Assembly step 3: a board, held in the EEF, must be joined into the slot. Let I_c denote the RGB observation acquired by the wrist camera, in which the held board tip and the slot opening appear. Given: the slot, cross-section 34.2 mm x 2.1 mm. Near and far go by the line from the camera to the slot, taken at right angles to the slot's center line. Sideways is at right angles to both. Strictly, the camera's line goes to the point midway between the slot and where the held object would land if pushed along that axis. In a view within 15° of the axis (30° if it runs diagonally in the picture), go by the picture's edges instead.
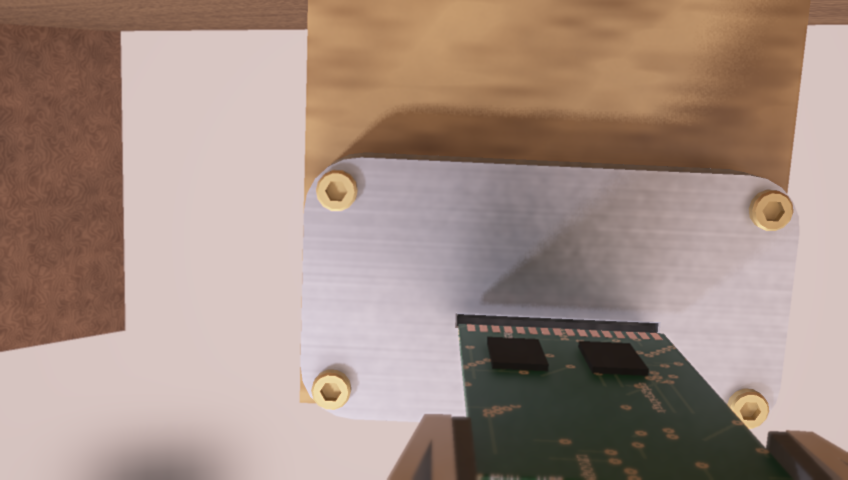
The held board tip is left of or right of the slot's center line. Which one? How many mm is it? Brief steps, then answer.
Tip at [560, 333], slot at [557, 325]
Gap along the axis ≈ 4.9 mm
Pushed straight in, it lands at [556, 324]
Its miss has a component of 1.1 px left
Scale that way ≈ 5.91 px/mm
Offset = 1.1 / 5.91 = 0.2 mm
Answer: 0.2 mm left

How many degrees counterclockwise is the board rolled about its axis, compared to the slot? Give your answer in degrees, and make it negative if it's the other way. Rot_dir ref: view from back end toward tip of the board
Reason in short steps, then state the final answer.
Across its tip, its midline runs from [458, 328] to [662, 337]
Matched to the slot, that would run from [458, 328] to [662, 337]
So it's rolled about 0°
Answer: 0

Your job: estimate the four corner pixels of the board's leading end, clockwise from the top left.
[458, 323], [663, 333], [662, 342], [457, 332]

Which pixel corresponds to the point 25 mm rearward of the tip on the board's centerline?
[586, 385]

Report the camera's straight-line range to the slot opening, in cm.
15.4 cm

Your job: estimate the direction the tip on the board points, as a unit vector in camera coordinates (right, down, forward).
[0.01, -0.18, 0.98]

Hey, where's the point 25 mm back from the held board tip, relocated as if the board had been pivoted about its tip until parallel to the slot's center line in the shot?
[586, 384]

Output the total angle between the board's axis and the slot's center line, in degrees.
0

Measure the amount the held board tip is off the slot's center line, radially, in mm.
0.2
